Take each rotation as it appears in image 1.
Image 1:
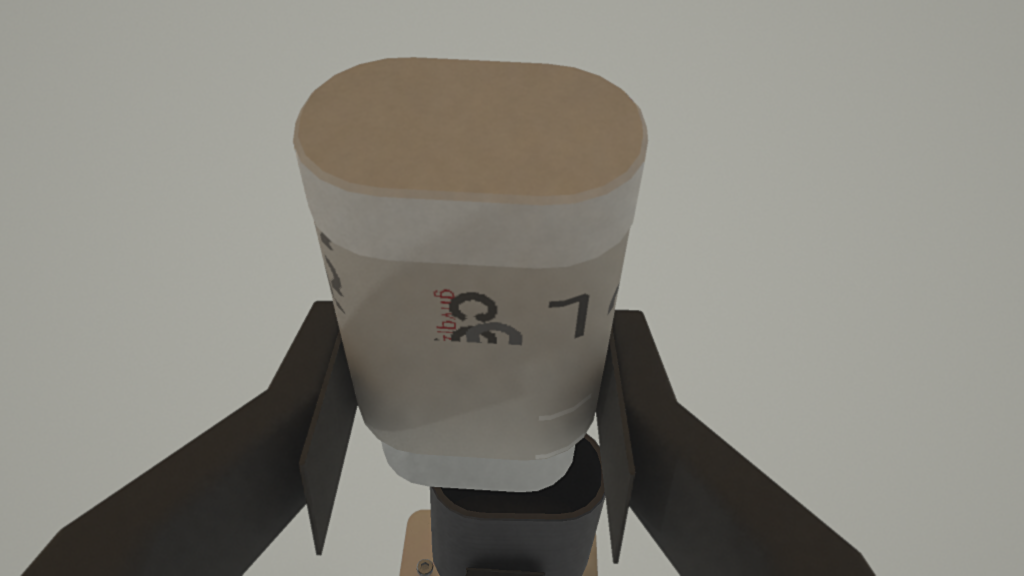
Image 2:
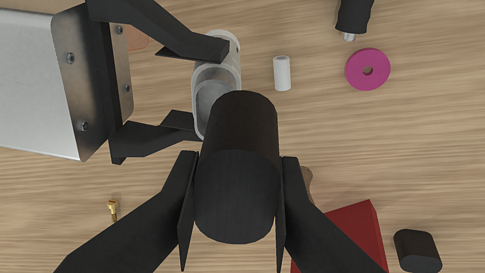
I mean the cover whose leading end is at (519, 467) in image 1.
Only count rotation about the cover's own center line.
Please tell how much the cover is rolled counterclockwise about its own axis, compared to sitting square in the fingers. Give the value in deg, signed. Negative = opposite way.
3
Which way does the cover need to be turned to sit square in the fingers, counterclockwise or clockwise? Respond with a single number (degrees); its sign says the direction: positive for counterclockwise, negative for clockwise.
-3
